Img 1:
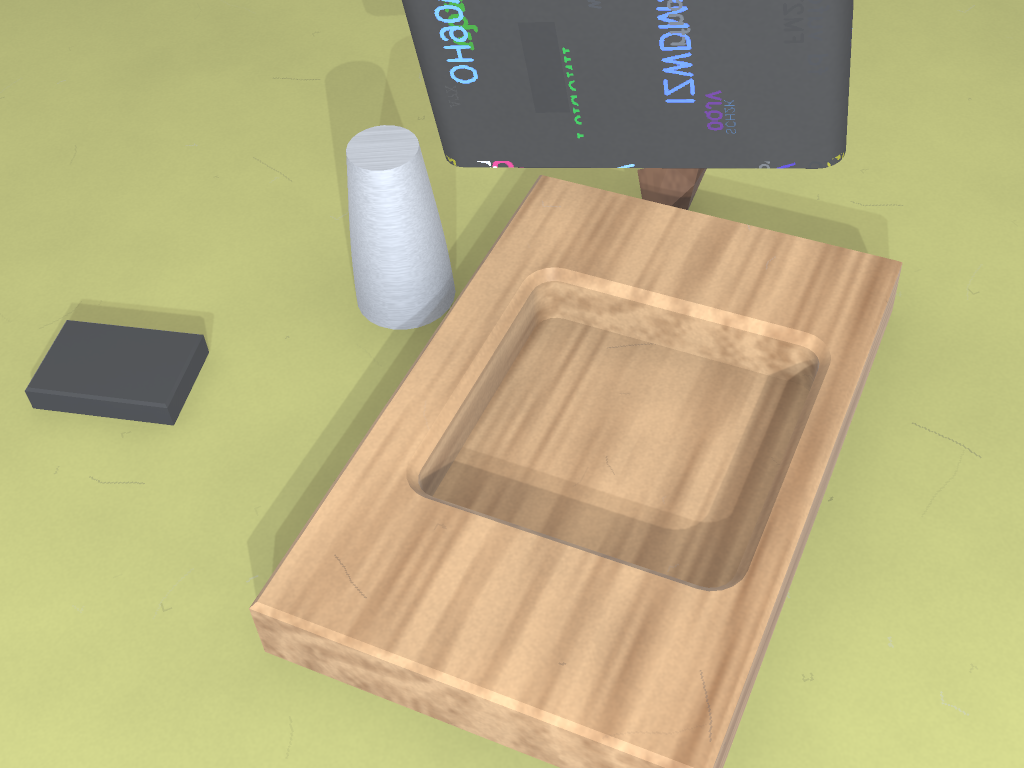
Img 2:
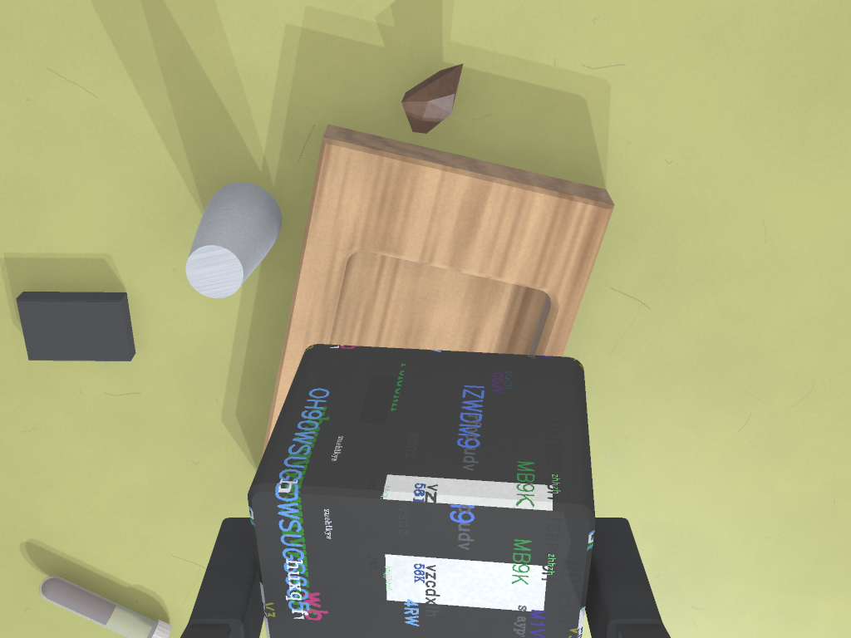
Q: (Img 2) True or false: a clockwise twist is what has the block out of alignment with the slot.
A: False

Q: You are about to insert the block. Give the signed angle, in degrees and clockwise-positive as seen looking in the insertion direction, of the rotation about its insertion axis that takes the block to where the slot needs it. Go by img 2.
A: +13.3°

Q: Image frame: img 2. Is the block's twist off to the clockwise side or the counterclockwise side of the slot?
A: counterclockwise

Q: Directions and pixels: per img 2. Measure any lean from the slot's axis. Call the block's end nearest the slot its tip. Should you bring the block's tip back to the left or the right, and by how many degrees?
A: The left, 5.5°

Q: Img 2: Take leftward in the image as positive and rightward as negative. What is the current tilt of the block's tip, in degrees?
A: -5.5°

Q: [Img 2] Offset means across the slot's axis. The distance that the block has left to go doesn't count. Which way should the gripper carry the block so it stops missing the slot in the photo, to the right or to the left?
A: It should carry it to the left.

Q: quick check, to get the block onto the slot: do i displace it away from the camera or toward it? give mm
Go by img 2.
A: away from the camera, 15.3 mm

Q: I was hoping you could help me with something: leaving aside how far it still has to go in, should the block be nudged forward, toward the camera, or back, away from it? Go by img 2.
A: back

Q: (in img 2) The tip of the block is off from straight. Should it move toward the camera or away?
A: away

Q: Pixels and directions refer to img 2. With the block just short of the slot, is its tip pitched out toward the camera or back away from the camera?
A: Out toward the camera

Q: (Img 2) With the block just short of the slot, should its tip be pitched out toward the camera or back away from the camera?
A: Back away from the camera
